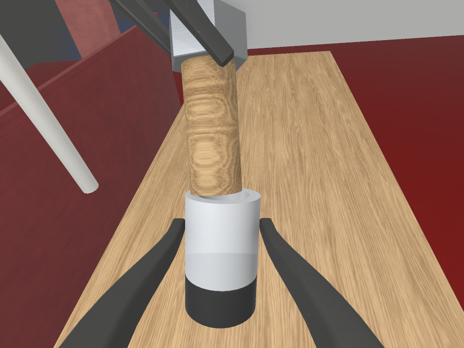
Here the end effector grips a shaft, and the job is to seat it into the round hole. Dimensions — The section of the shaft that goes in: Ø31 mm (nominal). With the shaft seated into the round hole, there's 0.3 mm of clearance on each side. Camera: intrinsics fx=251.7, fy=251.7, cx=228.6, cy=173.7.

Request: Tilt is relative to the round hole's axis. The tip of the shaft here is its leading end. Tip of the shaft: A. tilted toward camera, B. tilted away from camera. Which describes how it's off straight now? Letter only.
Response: A
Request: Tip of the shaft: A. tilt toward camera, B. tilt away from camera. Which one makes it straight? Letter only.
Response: B
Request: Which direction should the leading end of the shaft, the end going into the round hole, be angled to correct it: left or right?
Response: left
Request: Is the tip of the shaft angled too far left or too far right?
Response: Too far right
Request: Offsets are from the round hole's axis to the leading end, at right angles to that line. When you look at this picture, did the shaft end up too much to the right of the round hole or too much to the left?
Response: left
